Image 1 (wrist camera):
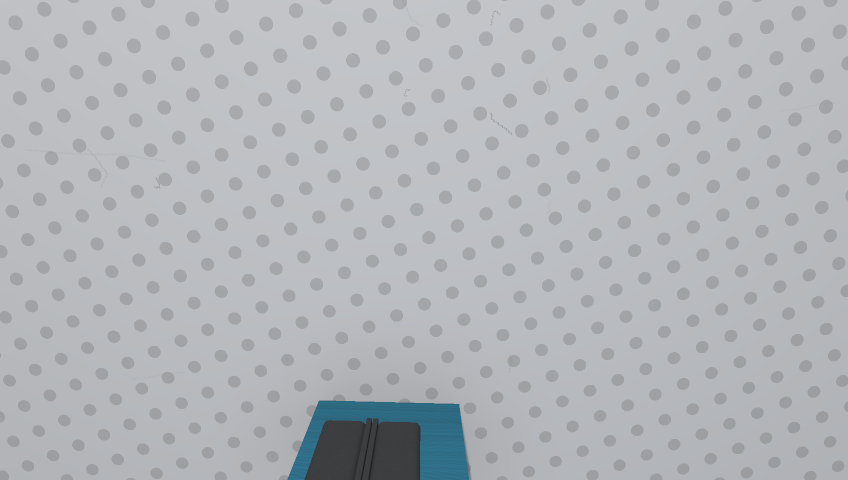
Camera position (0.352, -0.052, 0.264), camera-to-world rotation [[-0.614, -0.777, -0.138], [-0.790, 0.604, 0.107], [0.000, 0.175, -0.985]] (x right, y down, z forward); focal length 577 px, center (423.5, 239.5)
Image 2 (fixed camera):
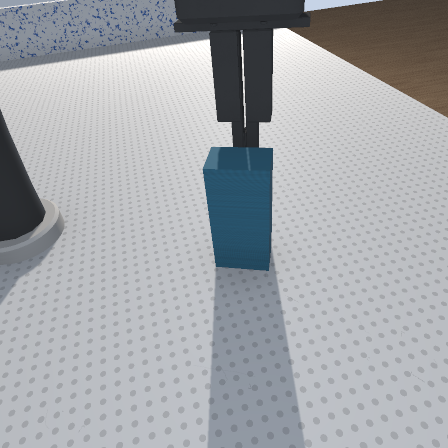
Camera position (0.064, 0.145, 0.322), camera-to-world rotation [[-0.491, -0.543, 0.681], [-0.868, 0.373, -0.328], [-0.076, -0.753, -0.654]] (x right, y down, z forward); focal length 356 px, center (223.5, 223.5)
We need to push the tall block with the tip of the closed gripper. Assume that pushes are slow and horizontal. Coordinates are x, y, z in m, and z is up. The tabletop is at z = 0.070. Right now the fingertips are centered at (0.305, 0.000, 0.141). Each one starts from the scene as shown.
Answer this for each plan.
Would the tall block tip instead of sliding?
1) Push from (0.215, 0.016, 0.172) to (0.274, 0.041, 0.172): Yes
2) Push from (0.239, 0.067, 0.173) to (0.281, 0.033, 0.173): Yes
